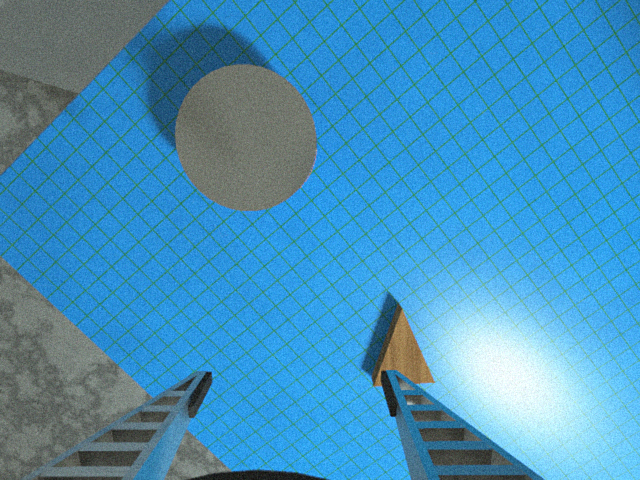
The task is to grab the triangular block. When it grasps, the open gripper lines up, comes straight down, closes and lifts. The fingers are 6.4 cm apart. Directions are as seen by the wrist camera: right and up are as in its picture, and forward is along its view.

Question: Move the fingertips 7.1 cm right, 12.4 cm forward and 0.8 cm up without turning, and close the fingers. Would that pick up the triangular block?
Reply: No
